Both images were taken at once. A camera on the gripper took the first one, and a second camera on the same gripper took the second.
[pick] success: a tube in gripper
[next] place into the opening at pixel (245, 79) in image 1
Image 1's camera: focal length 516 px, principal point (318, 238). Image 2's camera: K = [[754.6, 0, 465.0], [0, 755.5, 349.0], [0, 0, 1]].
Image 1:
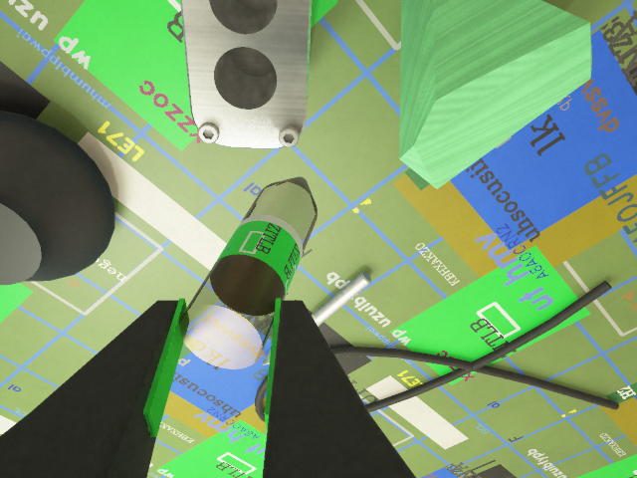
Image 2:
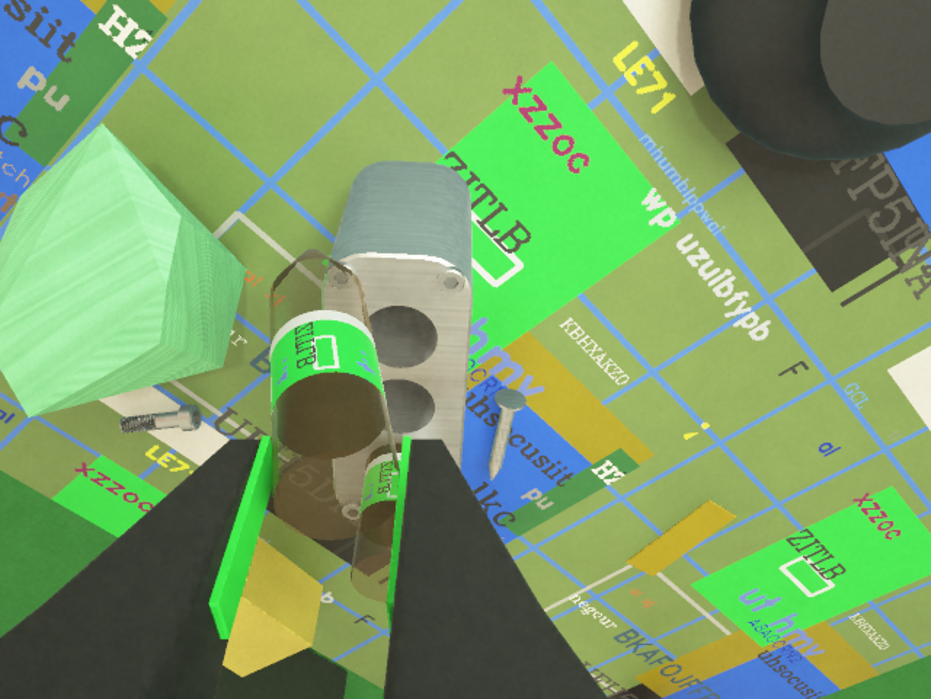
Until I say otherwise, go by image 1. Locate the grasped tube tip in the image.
(300, 183)
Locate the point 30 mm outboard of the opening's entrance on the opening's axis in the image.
(231, 118)
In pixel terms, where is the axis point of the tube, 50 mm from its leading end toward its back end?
(249, 282)
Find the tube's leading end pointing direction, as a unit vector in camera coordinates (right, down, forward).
[0.21, -0.55, 0.80]
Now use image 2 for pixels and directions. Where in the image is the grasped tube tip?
(312, 258)
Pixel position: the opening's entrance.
(399, 337)
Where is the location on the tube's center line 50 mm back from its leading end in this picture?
(329, 410)
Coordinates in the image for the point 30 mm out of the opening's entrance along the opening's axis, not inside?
(389, 417)
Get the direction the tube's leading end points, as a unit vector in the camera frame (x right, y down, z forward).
[-0.21, -0.59, 0.78]
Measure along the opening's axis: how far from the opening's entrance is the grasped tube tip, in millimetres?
11.9 mm
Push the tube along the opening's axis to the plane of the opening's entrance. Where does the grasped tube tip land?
(321, 232)
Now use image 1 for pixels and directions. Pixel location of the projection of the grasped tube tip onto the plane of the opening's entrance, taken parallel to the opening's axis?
(301, 165)
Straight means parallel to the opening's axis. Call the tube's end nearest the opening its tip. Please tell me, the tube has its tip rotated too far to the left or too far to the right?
Too far to the right.
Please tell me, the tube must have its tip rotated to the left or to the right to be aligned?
To the left.
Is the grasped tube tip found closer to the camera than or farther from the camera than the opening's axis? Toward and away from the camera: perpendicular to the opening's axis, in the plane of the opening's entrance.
Farther
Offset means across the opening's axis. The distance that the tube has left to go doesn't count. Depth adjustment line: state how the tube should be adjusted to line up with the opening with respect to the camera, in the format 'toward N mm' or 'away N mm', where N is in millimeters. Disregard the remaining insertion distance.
toward 25.0 mm
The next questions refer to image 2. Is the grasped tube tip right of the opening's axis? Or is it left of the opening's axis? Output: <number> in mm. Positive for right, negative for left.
-23.1
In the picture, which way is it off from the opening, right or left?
left
